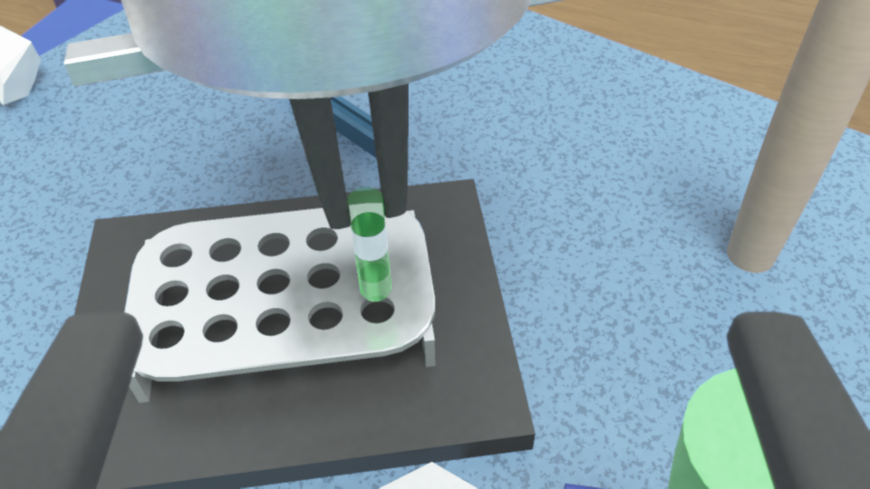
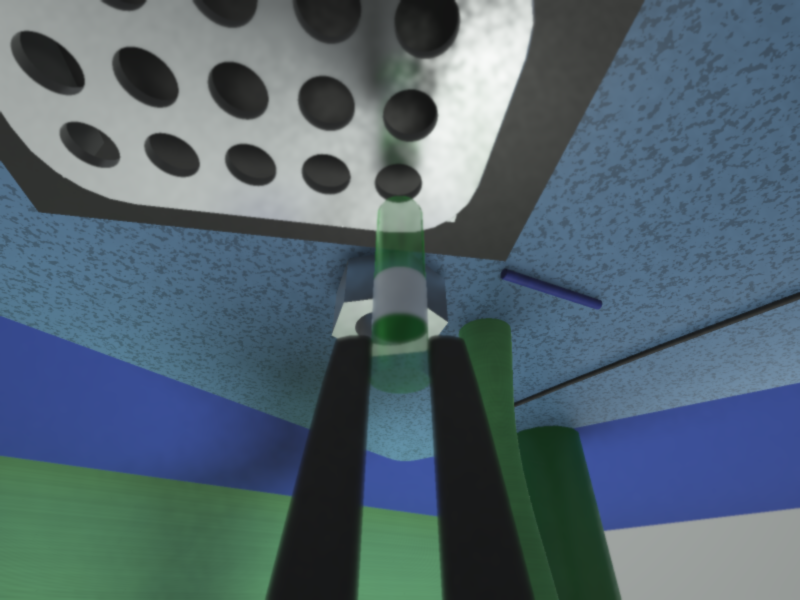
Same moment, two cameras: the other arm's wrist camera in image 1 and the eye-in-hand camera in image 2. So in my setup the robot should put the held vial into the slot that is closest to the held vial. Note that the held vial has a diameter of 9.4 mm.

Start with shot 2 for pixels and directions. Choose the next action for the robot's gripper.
It's lined up and straight, so slide it straight in.
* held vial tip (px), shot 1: [376, 290]
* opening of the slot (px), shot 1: [377, 309]
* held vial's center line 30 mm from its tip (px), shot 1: [367, 221]
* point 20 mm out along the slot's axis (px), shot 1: [372, 267]
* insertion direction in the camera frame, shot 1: [0.02, 0.66, 0.75]
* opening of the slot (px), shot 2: [398, 184]
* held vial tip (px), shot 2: [399, 211]
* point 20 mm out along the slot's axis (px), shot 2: [397, 250]
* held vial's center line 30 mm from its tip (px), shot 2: [399, 335]
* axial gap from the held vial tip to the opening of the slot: 9 mm
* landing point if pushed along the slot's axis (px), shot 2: [400, 183]
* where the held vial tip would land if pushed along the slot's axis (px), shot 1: [378, 308]
